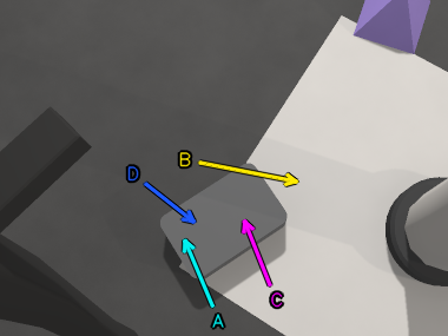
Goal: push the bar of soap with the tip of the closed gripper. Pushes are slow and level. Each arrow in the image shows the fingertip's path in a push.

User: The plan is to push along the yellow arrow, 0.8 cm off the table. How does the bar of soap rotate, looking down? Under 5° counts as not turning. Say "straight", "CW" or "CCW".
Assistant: CW
